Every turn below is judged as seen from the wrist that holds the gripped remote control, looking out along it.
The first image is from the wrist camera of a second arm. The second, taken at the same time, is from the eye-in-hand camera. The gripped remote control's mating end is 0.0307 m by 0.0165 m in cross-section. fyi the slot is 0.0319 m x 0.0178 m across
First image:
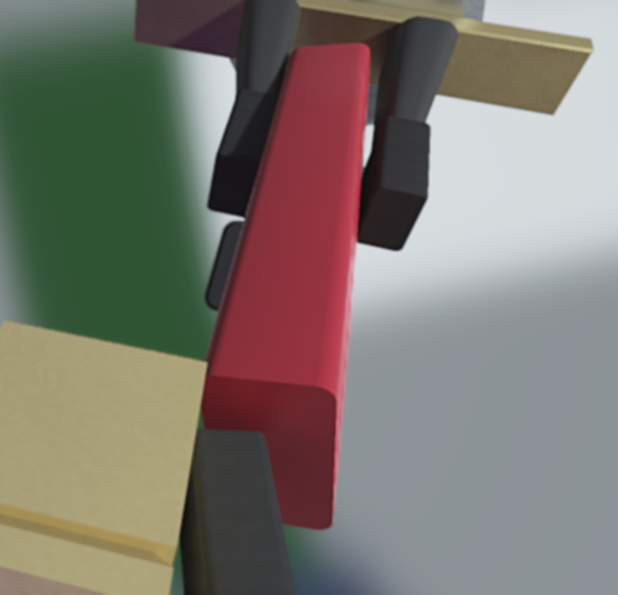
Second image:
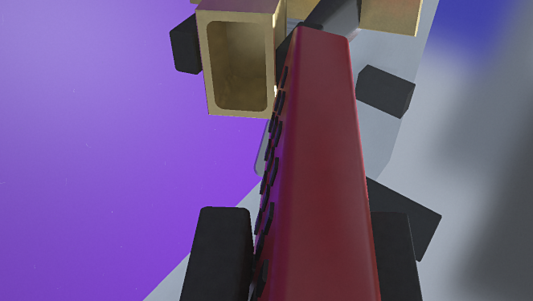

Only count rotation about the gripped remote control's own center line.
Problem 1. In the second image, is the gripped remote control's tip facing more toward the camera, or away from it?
away
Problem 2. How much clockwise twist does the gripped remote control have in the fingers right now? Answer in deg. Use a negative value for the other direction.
14
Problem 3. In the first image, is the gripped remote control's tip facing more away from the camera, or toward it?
toward
